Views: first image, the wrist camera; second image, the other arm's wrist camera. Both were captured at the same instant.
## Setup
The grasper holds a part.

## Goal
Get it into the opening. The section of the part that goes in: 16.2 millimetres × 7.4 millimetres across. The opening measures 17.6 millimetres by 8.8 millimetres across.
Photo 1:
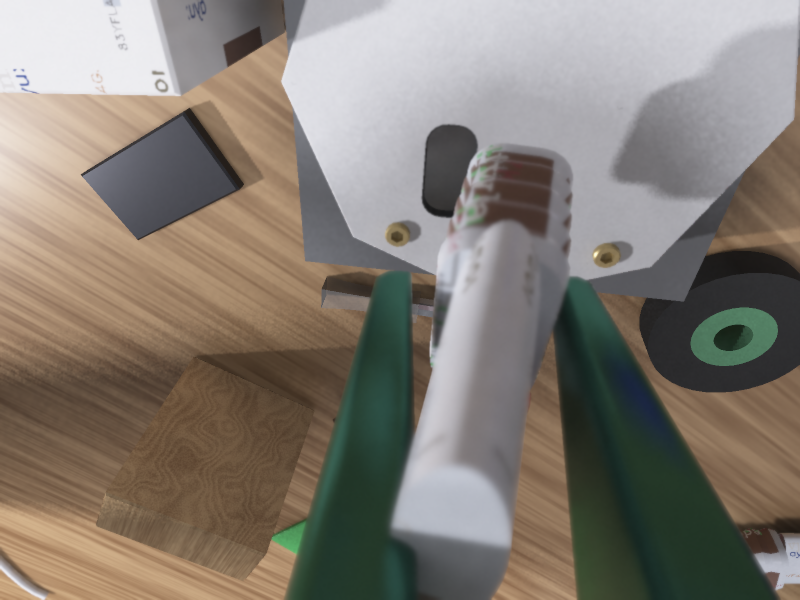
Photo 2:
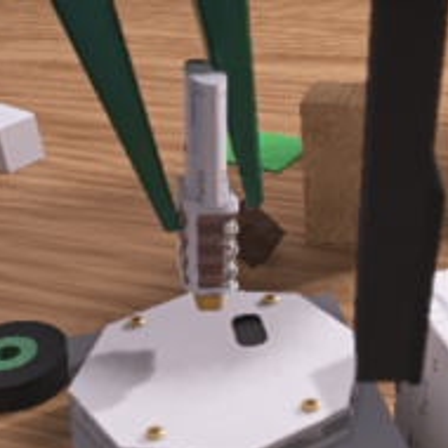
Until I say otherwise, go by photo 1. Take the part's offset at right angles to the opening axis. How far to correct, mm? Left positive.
11 mm

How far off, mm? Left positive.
-11 mm

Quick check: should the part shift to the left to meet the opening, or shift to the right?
It should shift to the left.

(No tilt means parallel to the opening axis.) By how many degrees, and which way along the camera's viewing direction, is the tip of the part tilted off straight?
5° toward the camera

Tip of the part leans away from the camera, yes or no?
No

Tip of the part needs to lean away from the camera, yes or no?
Yes

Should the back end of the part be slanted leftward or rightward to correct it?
It should be slanted rightward.

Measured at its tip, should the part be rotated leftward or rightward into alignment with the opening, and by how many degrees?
Leftward, 8°

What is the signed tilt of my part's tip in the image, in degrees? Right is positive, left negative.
8°
